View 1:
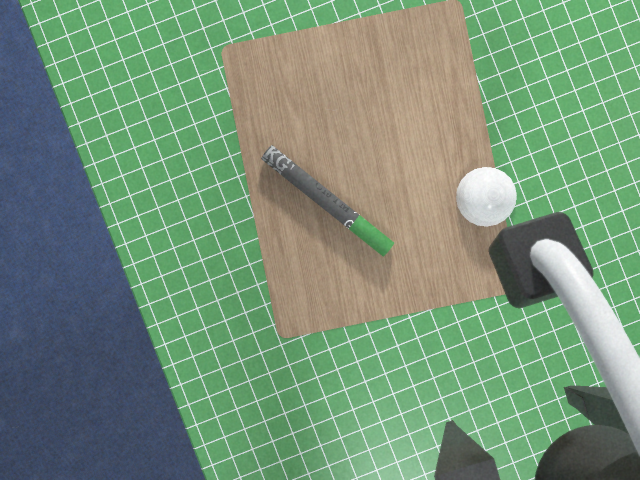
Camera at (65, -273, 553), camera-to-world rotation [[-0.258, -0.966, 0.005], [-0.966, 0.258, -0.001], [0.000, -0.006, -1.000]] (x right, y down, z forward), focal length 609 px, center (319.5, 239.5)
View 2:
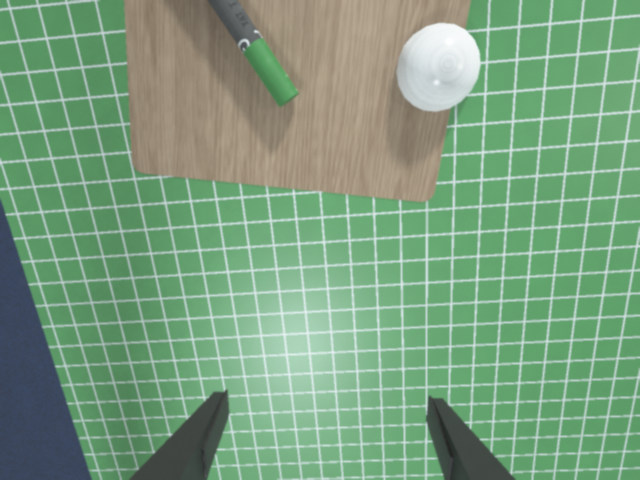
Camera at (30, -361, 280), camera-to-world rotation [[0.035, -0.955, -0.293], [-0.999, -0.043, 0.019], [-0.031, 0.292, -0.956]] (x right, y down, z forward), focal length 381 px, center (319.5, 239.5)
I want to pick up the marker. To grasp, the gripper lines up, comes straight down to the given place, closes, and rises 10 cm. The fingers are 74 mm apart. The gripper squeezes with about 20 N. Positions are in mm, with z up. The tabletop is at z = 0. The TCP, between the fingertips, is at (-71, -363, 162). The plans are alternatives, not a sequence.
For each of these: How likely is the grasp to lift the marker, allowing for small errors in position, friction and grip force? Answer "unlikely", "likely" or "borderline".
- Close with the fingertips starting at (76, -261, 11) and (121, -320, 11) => borderline
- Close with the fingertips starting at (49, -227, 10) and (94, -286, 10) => unlikely
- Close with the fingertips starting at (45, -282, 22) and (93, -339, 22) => unlikely
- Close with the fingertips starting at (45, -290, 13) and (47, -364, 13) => unlikely
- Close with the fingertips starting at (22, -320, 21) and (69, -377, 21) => unlikely
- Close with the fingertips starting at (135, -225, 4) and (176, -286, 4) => likely
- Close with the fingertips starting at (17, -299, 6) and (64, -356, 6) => likely
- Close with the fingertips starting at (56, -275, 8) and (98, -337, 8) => likely
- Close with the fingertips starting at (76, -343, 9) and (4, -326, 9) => unlikely
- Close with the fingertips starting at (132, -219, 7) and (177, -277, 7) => likely
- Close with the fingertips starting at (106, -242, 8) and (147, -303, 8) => likely
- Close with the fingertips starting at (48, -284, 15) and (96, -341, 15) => unlikely
